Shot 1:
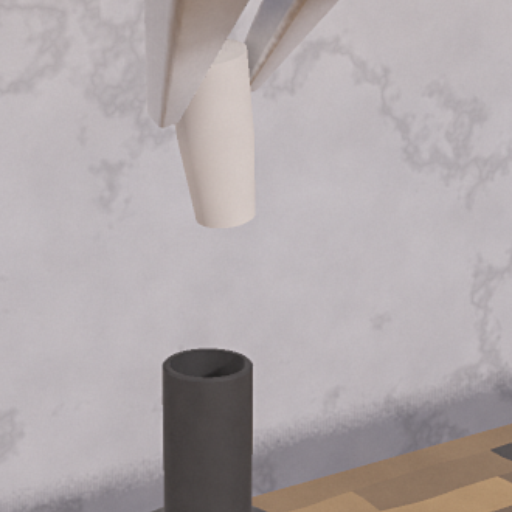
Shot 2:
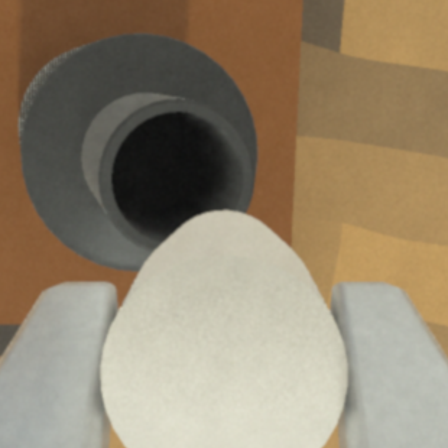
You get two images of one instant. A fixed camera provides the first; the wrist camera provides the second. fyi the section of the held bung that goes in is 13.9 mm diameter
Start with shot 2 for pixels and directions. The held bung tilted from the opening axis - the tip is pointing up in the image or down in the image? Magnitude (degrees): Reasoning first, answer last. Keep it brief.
Tip at [223, 274]
30 mm back along its center line: [224, 369]
If it were straight, that would be at [309, 357]
The difference has a component of 10.5 px down in the image
At about 15.99 px/mm, that's 10.5 / 15.99 = 0.7 mm
Its back end leans asin(0.7 / 30) = 1° that way, so its tip points up in the image
Answer: up, 1 degree

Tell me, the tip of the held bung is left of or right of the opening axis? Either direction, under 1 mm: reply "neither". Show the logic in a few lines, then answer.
Tip at [223, 274], opening at [178, 178]
Gap along the axis ≈ 31.0 mm
Pushed straight in, it lands at [175, 227]
Its miss has a component of 2.7 px left
Scale that way ≈ 8.93 px/mm
Offset = 2.7 / 8.93 = 0.3 mm
Answer: neither

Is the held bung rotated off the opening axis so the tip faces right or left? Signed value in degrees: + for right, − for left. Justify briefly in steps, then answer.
Tip at [223, 274]
30 mm back along its center line: [224, 369]
If it were straight, that would be at [309, 357]
The difference has a component of 83.9 px left
At about 16.1 px/mm, that's 83.9 / 16.1 = 5.2 mm
Its back end leans asin(5.2 / 30) = 10° that way, so its tip points right
Answer: +10

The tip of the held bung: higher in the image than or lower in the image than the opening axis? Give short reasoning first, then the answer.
Tip at [223, 274], opening at [178, 178]
Gap along the axis ≈ 31.0 mm
Pushed straight in, it lands at [175, 227]
Its miss has a component of 48.5 px down in the image
Scale that way ≈ 8.96 px/mm
Offset = 48.5 / 8.96 = 5.4 mm
Answer: lower
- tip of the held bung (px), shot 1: [225, 215]
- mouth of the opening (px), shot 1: [207, 363]
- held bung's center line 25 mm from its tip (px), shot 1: [209, 87]
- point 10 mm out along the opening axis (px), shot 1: [207, 314]
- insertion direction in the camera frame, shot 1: [-0.04, 0.93, 0.35]
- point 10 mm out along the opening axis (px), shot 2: [191, 187]
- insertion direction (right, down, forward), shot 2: [-0.17, -0.16, 0.97]
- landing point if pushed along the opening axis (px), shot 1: [225, 371]

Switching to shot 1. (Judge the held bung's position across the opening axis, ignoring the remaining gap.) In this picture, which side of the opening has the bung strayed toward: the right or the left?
It has strayed toward the right.

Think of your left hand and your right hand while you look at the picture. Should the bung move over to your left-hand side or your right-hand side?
It should move over to the left-hand side.
